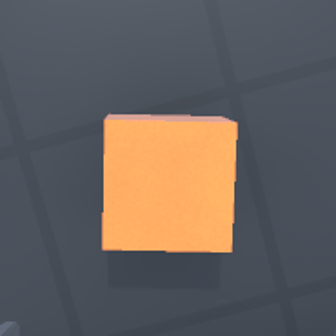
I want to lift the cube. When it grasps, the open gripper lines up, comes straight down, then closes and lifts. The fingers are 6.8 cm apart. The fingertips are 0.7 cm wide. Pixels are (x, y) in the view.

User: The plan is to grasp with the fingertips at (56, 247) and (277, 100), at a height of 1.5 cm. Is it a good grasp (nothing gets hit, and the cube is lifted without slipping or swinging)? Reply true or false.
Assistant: true
